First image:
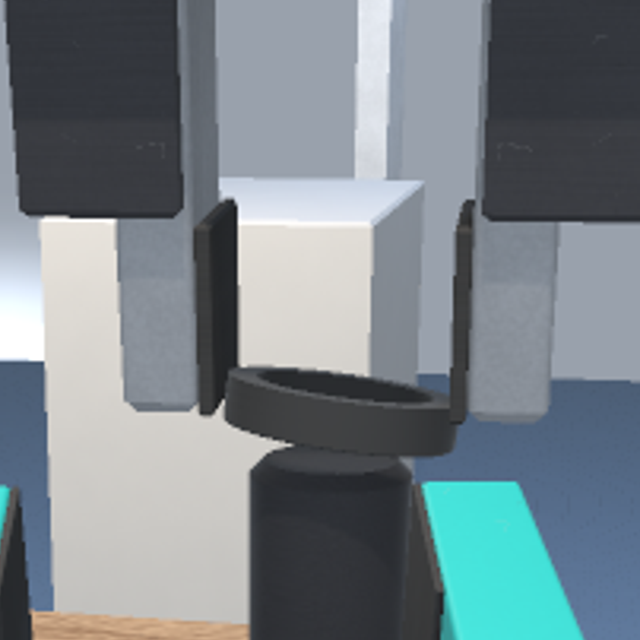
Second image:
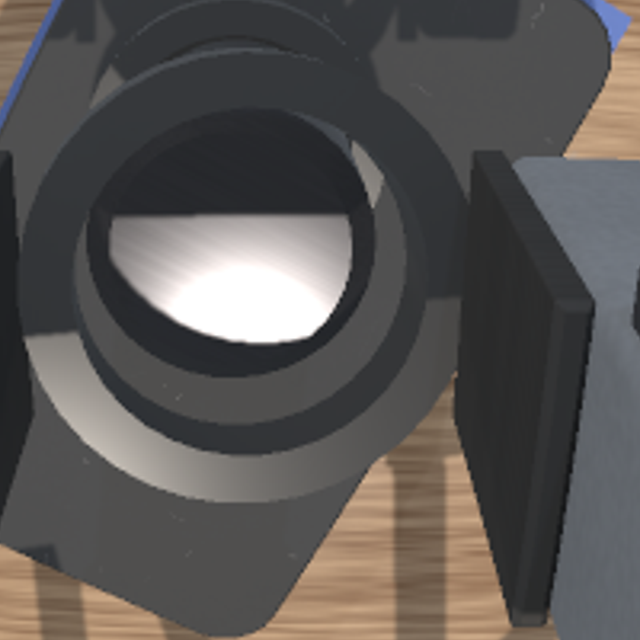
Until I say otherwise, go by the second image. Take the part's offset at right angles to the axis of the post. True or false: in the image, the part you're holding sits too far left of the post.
False

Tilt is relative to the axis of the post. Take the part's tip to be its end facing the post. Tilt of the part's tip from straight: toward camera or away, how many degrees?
Away, 4.8°

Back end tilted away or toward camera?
toward

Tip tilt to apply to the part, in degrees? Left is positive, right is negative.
-6.4°

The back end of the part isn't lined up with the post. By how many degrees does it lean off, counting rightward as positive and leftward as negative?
+6.4°
